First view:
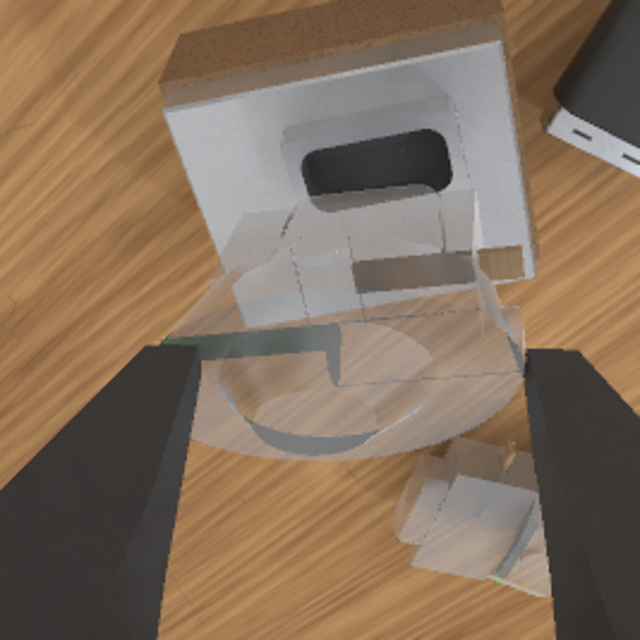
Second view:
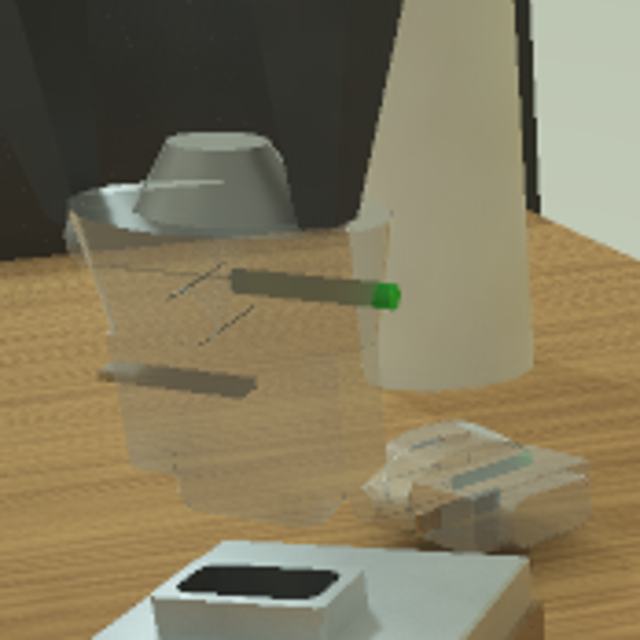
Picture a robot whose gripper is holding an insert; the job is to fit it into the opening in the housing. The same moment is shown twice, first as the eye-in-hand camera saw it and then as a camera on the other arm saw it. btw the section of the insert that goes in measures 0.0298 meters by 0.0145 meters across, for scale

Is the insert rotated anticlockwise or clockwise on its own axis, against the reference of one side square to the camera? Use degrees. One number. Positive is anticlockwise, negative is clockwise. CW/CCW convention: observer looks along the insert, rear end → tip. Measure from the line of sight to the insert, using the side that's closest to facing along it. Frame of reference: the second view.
-31
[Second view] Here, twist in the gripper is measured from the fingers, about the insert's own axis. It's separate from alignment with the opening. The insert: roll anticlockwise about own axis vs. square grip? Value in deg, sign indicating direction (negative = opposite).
11
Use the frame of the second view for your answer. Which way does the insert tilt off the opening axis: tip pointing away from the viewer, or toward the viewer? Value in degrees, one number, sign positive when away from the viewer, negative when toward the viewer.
9
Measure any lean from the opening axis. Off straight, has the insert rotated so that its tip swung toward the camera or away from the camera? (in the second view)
Away from the camera
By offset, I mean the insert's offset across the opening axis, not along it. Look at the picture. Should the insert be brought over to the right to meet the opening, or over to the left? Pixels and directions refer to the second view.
left
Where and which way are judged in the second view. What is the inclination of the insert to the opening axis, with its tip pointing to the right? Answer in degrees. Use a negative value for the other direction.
-1
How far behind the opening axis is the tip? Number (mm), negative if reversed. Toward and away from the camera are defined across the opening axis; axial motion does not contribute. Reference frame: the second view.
1
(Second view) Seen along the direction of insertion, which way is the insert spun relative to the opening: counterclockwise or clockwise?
It's spun clockwise.
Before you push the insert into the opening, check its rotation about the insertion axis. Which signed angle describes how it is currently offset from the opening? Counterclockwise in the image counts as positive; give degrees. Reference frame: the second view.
-2°
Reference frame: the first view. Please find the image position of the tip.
(369, 222)
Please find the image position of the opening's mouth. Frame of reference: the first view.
(377, 171)
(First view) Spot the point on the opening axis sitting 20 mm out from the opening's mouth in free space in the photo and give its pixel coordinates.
(376, 223)
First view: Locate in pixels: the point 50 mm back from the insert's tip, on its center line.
(330, 365)
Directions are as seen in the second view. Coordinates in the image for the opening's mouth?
(257, 581)
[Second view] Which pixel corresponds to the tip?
(263, 502)
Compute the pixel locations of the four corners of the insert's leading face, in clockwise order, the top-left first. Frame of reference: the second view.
(177, 507), (214, 476), (348, 496), (316, 529)
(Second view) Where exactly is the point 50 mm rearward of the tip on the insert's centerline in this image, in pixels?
(228, 230)
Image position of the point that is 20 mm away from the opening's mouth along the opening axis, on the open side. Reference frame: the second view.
(243, 479)
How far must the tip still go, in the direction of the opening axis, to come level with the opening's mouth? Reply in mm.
15 mm
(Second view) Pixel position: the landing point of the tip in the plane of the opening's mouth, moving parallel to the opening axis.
(273, 576)
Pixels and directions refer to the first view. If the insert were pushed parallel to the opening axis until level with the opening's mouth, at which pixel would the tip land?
(370, 184)
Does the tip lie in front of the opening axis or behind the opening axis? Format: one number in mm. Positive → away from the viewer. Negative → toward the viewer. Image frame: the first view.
3
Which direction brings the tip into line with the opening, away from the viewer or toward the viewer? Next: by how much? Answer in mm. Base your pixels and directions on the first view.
Toward, 3 mm
